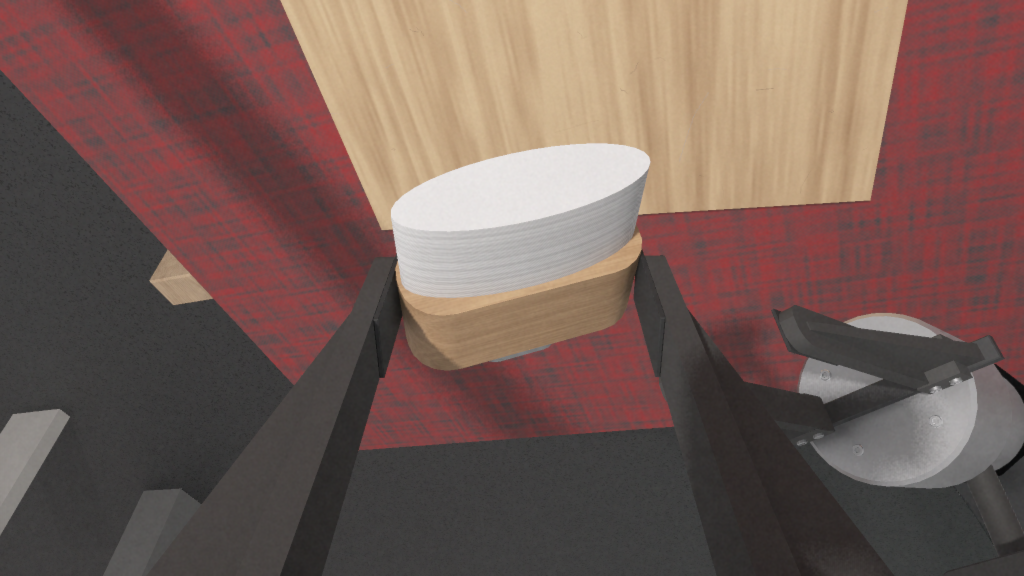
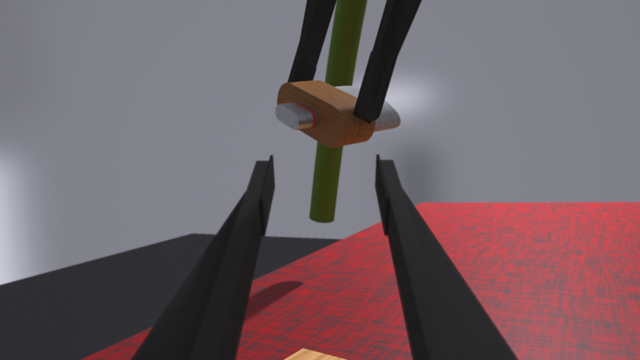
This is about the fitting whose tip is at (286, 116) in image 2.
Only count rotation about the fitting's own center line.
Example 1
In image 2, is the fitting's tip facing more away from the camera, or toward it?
toward

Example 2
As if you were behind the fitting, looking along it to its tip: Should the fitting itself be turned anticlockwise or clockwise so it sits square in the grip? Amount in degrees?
clockwise, 19 deg

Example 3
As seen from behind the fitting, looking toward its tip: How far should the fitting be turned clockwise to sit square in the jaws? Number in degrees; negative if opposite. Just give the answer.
19

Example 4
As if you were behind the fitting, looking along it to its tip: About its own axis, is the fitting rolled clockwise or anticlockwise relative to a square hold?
anticlockwise

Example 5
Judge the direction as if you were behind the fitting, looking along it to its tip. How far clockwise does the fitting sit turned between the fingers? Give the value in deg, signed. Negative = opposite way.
-19
